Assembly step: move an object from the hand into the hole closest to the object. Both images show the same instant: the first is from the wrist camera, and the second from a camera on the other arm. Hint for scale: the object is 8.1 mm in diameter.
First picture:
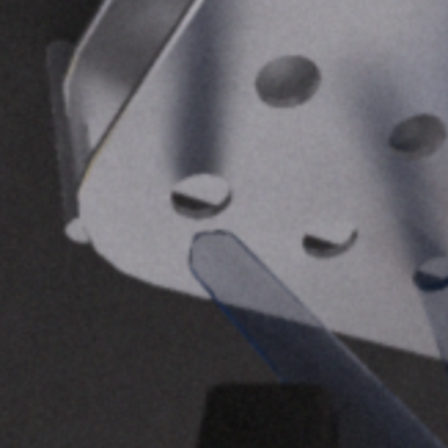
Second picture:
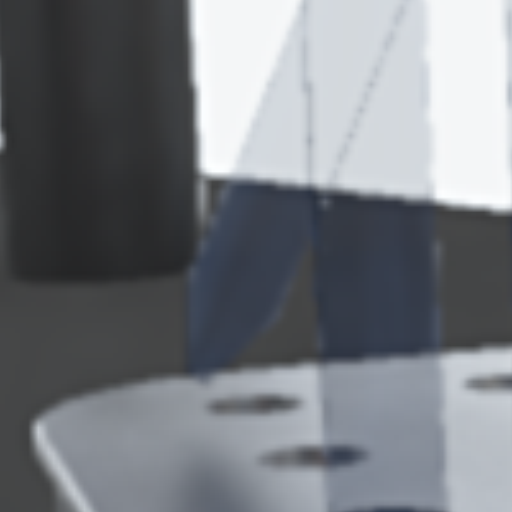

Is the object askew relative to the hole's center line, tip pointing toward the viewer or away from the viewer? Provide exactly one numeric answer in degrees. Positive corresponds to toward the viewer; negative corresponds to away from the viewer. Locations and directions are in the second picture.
6

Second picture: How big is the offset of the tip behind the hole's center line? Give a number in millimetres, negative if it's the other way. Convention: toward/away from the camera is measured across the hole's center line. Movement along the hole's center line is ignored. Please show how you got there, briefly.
The second picture: tip at [199, 381], hole at [254, 404]
The first picture: tip at [198, 238], hole at [201, 197]
Let g be the gap along the axis, d the offset away from the second picture's camera, and s the offset to the right in the second picture
s ≈ -4.6 mm
In the second picture it looks 2.2 mm out along the axis: 0.98 g + 0.19 d = 2.2
In the first picture it looks 5.6 mm out along the axis: 0.71 g - 0.53 d - 0.46 s = 5.6
Solving: g = 2.8 mm, d = -2.8 mm
So: -2.8

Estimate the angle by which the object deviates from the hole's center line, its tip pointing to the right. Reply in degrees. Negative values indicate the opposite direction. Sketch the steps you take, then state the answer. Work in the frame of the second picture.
Tip at [199, 381]
20 mm back along its center line: [289, 159]
If it were straight, that would be at [185, 143]
The difference has a component of 102.6 px to the right
At about 12.05 px/mm, that's 102.6 / 12.05 = 8.5 mm
Its rear end leans asin(8.5 / 20) = 25° that way, so its tip points to the left
So: -25

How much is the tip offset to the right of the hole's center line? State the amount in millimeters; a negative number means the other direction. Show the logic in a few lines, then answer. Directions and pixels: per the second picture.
Tip at [199, 381], hole at [254, 404]
Gap along the axis ≈ 2.8 mm
Pushed straight in, it lands at [200, 413]
Its miss has a component of 54.5 px to the left
Scale that way ≈ 11.85 px/mm
Offset = 54.5 / 11.85 = 4.6 mm
So: -4.6
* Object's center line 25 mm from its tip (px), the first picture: [265, 311]
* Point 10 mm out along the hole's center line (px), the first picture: [212, 249]
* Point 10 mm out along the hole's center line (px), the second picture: [248, 288]
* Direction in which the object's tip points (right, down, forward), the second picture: [-0.37, 0.93, 0.05]
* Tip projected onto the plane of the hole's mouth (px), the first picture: [195, 224]
